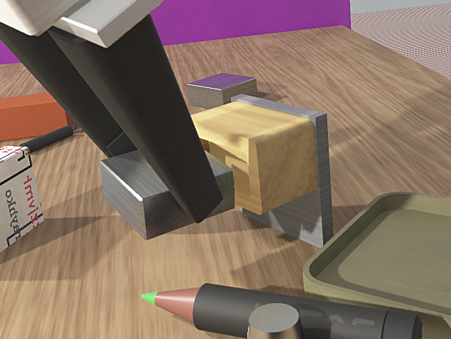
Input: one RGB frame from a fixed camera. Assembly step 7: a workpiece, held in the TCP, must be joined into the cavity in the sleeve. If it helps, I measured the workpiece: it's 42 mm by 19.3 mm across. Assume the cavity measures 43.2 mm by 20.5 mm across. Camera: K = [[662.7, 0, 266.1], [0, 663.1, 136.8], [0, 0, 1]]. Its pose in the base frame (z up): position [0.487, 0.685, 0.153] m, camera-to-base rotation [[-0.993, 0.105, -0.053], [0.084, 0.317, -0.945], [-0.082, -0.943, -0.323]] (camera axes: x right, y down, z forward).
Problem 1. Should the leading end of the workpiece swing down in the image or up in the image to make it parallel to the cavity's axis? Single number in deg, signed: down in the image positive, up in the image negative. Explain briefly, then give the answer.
Leading end at (209, 170)
30 mm back along its center line: (148, 190)
If it were straight, that would be at (152, 192)
The difference has a component of 3.3 px up in the image
At about 2.37 px/mm, that's 3.3 / 2.37 = 1.4 mm
Its rear end leans asin(1.4 / 30) = 3° that way, so its leading end points down in the image
So: -3
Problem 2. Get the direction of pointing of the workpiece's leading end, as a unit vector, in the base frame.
[-0.87, -0.50, 0.00]
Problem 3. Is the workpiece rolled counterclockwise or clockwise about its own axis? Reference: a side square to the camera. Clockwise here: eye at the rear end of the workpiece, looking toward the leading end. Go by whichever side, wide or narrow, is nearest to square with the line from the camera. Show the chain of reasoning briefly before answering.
Across its leading end, its midline runs from (208, 152) to (210, 188)
Square to the camera, that would run from (203, 151) to (215, 189)
So it's rolled about 31° clockwise
So: Clockwise
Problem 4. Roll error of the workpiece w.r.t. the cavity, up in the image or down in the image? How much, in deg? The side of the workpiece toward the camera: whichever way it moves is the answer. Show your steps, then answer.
Across its leading end, its midline runs from (208, 152) to (210, 188)
Matched to the cavity, that would run from (207, 152) to (212, 188)
So it's rolled about 7° down in the image
So: Down, 7 degrees
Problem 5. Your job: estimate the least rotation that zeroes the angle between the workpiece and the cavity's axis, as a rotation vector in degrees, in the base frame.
[0, 0, 7]
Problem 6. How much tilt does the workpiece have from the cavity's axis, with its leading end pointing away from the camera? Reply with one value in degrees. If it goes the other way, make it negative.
-6
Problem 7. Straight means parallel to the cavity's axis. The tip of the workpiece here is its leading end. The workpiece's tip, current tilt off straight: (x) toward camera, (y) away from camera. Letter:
x
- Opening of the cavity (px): (218, 164)
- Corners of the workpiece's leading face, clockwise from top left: (186, 137), (233, 169), (235, 206), (189, 171)
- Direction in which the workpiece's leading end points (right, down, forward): [0.82, -0.25, 0.52]
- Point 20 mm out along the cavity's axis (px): (181, 178)
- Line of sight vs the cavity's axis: 57 degrees
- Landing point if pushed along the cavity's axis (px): (217, 167)
